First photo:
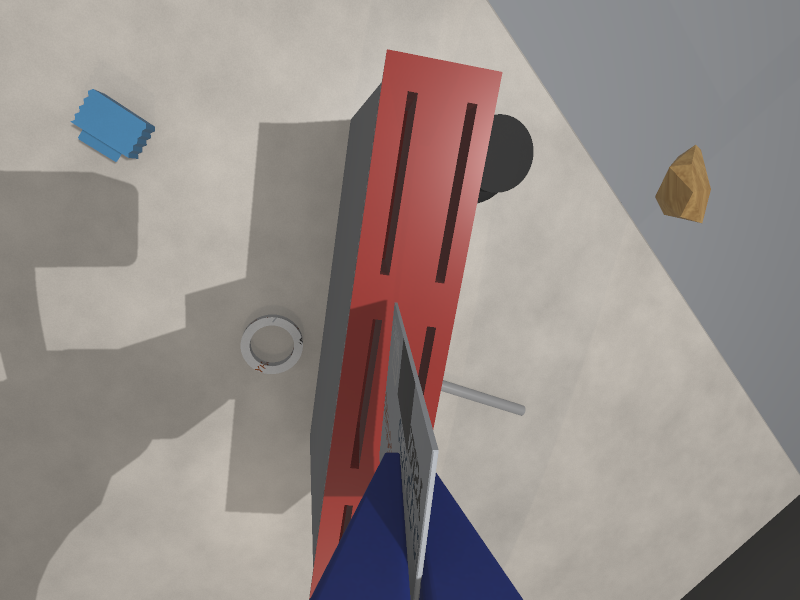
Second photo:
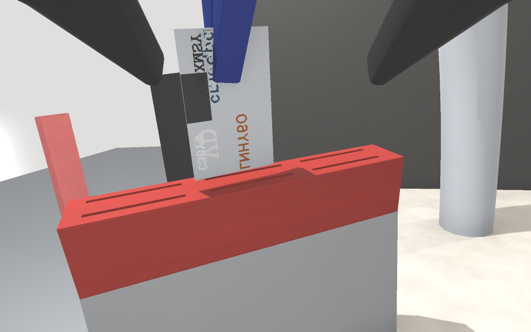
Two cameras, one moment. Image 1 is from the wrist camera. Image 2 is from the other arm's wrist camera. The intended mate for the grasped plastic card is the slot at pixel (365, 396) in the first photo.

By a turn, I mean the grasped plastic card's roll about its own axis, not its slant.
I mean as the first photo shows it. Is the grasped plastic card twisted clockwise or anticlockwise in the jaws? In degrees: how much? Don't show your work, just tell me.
3.2 degrees clockwise
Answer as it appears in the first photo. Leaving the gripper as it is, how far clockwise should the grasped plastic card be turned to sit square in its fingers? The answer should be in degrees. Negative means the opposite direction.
-3.2
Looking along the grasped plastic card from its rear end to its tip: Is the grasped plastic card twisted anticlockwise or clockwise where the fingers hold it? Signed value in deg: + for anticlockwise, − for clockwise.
-3.2
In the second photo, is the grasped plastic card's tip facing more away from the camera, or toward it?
away
